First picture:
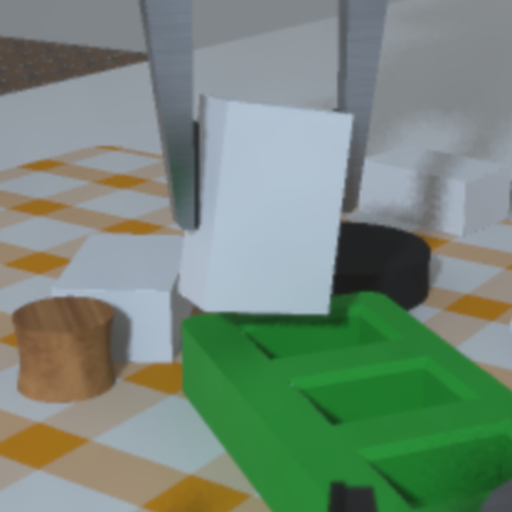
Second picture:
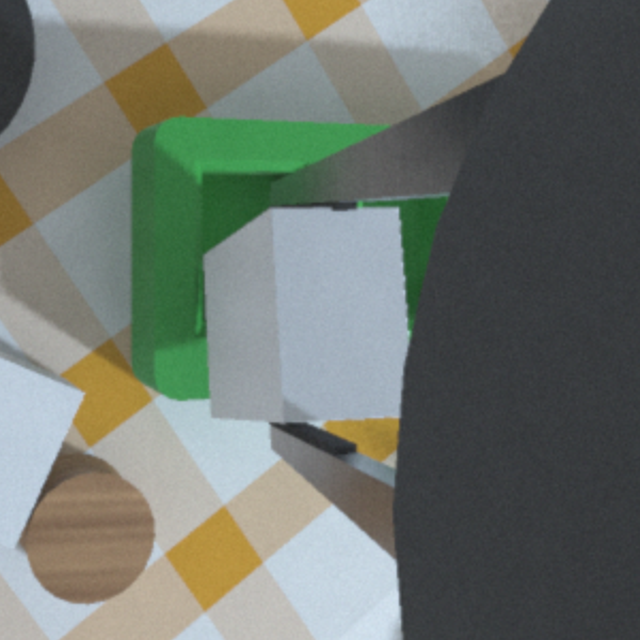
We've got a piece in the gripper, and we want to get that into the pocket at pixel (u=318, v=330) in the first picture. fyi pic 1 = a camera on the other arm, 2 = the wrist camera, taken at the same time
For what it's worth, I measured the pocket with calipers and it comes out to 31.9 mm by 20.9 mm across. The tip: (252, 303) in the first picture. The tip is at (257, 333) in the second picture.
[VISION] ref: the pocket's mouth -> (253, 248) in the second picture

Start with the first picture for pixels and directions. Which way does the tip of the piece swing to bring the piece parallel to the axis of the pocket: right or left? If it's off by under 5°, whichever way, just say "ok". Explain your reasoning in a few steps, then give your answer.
Tip at (252, 303)
30 mm back along its center line: (267, 180)
If it were straight, that would be at (252, 183)
The difference has a component of 14.3 px right
At about 4.23 px/mm, that's 14.3 / 4.23 = 3.4 mm
Its tail end leans asin(3.4 / 30) = 7° that way, so its tip points left
Answer: right
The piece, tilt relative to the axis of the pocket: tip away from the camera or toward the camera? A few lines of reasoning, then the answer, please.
If it were straight, the piece would be seen about 69° from end-on
It's seen about 79° from end-on
Its tail end leans 79 - 69 = 10° away from the camera, so its tip points toward the camera
Answer: toward
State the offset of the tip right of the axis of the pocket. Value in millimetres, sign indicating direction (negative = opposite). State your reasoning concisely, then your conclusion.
Tip at (252, 303), pocket at (318, 330)
Gap along the axis ≈ 8.6 mm
Pushed straight in, it lands at (252, 336)
Its miss has a component of 66.5 px left
Scale that way ≈ 4.07 px/mm
Offset = 66.5 / 4.07 = 16.3 mm
Answer: -16.3
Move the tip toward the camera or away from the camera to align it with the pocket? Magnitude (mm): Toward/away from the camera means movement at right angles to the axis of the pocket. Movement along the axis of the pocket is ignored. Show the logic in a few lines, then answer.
The first picture: tip at (252, 303), pocket at (318, 330)
The second picture: tip at (257, 333), pocket at (253, 248)
Let g be the gap along the axis, d the offset away from the first picture's camera, and s the offset to the right in the first picture
s ≈ -16.4 mm
In the first picture it looks 6.3 mm out along the axis: 0.93 g + 0.38 d + 0.01 s = 6.3
In the second picture it looks 1.5 mm out along the axis: 0.37 g - 0.88 d + 0.31 s = 1.5
Solving: g = 8.5 mm, d = -3.9 mm
Answer: away, 3.9 mm
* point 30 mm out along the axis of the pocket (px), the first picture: (320, 214)
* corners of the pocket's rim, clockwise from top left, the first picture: (243, 324), (359, 307), (395, 336), (274, 355)
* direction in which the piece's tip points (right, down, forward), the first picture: [-0.13, 0.98, 0.12]
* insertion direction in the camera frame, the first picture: [-0.03, 0.96, 0.29]
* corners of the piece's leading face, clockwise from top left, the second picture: (203, 255), (302, 254), (312, 412), (210, 417)
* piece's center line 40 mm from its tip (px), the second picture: (324, 316)
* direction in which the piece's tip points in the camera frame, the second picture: [-0.22, 0.17, 0.96]
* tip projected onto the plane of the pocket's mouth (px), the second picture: (242, 329)
